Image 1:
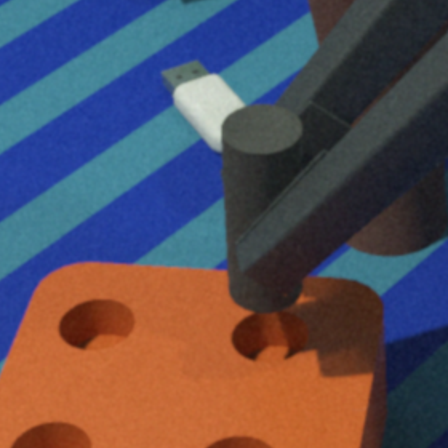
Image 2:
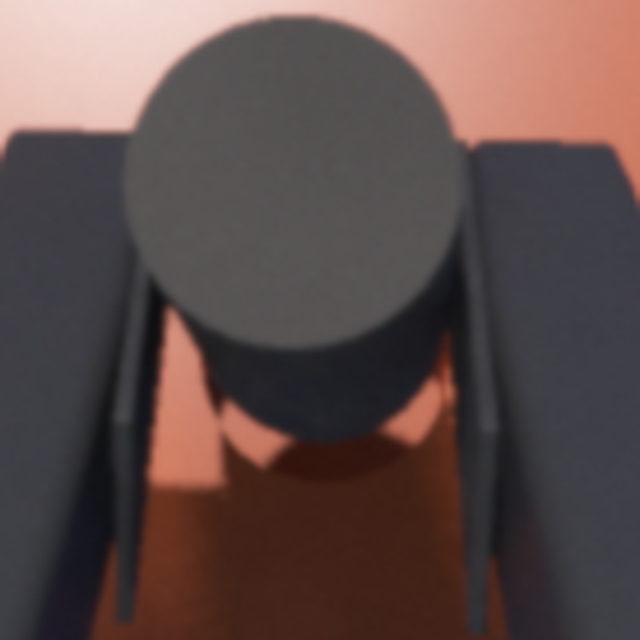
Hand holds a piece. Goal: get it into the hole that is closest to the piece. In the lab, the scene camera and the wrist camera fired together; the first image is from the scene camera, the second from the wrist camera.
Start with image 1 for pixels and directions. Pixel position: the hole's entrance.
[269, 335]
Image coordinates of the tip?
[265, 287]
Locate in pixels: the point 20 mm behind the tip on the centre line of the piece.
[263, 217]
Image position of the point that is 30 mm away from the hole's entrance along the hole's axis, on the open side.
[260, 231]
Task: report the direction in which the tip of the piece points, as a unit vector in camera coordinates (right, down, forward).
[0.01, 0.70, 0.71]
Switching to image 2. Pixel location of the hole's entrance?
[324, 355]
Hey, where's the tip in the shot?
[321, 314]
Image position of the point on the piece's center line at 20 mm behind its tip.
[309, 260]
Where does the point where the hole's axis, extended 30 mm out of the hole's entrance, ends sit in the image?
[329, 262]
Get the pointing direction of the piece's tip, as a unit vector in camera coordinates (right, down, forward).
[0.07, 0.33, 0.94]
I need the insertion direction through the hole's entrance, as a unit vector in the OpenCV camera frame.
[0.02, 0.37, 0.93]
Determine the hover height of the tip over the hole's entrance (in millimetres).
14
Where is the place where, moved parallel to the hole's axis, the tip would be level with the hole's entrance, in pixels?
[319, 354]
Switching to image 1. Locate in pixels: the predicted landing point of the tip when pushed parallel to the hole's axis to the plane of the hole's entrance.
[270, 336]
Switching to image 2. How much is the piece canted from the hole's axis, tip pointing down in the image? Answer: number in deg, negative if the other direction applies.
-2
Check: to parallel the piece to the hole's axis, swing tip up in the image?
No
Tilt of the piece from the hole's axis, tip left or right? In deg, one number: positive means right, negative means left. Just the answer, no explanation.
2
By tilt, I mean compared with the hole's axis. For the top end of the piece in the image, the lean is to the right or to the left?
left
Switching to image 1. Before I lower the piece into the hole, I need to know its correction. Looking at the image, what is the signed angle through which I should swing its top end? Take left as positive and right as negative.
3°
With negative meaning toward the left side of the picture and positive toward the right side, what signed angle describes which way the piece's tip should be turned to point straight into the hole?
+3°
